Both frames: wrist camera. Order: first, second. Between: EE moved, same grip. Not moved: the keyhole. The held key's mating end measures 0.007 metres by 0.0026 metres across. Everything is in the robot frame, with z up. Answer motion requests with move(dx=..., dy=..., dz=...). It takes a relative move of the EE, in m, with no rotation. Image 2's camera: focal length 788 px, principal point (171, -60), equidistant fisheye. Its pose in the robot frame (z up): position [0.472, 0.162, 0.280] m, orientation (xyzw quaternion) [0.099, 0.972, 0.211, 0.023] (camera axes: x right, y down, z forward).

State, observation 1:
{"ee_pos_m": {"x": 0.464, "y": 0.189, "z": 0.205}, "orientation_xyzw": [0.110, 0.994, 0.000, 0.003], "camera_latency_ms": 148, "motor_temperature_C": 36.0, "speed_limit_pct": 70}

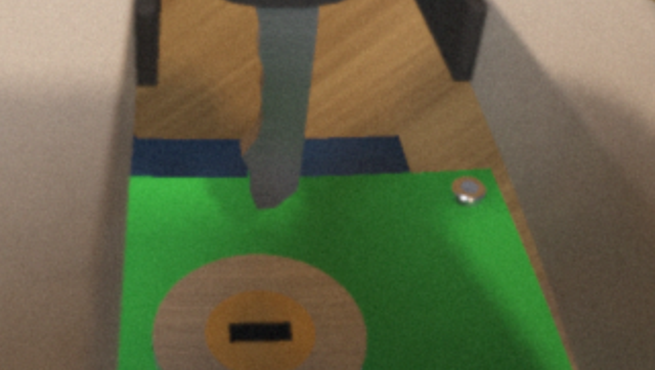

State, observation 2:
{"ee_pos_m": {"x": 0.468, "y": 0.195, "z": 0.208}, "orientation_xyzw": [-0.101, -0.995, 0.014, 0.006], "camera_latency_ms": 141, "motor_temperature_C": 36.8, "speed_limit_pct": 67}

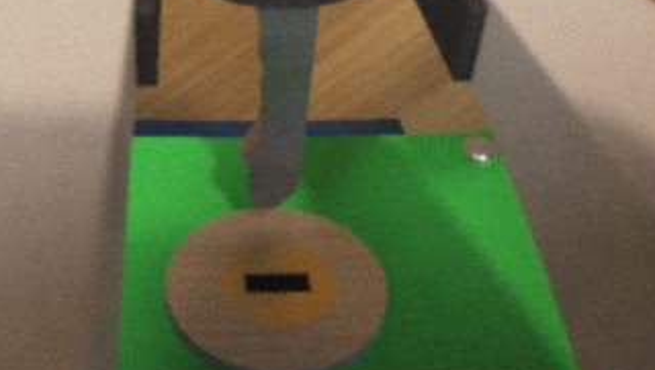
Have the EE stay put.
move(dx=0.000, dy=0.000, dz=0.000)
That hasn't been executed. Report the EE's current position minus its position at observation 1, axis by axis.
{"x": 0.004, "y": 0.006, "z": 0.003}
